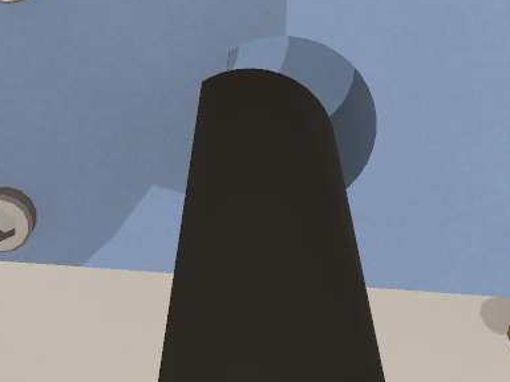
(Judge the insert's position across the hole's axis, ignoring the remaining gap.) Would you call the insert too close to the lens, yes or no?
No

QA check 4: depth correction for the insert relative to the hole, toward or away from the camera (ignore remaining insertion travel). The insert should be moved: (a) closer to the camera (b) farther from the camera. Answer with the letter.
a

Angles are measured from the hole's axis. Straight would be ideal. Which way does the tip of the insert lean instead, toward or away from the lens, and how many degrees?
Toward the lens, 2°

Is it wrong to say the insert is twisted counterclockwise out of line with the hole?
No

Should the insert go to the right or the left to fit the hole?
It should go to the right.
